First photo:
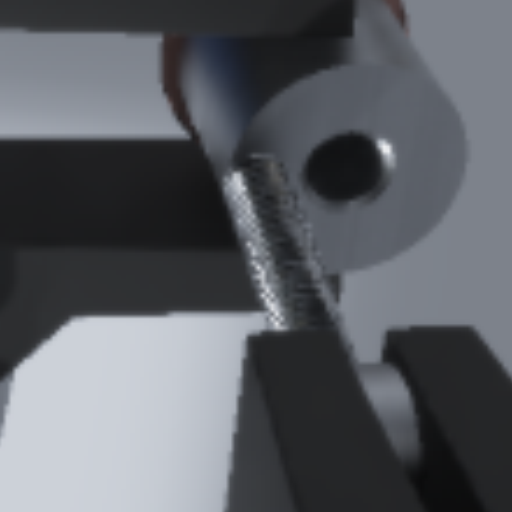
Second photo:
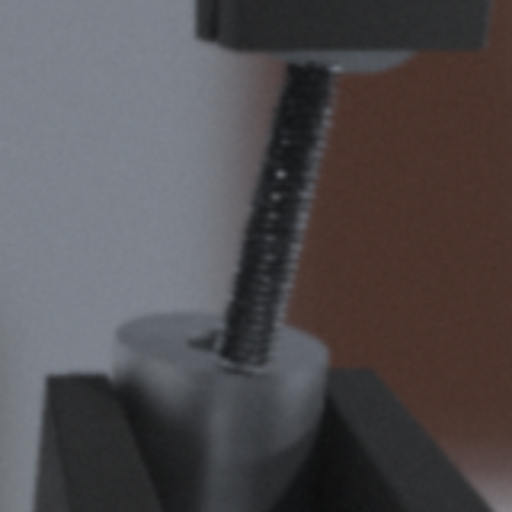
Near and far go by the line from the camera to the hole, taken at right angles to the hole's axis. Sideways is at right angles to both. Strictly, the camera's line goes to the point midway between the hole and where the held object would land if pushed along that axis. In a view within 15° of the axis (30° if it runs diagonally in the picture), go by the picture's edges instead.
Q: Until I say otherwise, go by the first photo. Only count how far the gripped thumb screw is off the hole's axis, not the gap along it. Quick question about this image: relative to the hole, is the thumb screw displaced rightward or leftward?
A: It's displaced leftward.
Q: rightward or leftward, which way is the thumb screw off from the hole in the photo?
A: leftward
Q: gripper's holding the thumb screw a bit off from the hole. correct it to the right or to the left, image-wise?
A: to the right
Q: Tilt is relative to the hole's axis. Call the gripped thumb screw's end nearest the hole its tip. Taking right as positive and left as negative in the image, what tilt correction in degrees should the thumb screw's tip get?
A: -4°
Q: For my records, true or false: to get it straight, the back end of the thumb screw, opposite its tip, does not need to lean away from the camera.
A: True
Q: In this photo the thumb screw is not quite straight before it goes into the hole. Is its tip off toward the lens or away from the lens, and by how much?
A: Toward the lens, 7°
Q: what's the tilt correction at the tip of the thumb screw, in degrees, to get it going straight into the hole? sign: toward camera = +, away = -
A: -7°
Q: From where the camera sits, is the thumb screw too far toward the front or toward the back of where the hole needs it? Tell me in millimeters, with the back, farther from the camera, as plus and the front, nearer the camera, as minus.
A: -4 mm
